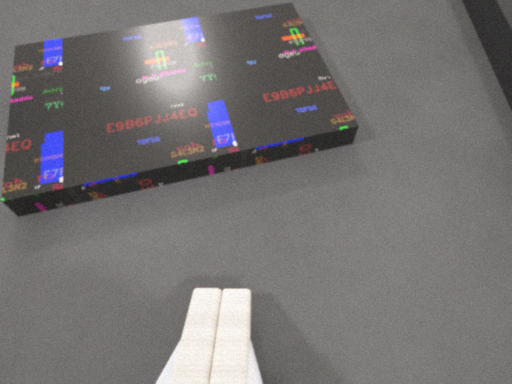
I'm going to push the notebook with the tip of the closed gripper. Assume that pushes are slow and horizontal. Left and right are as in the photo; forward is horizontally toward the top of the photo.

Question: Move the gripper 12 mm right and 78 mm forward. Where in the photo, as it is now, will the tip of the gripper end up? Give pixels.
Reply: [260, 113]

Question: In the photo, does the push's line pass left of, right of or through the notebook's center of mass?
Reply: Right of it

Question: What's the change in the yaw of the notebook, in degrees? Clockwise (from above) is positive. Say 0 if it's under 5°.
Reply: -17
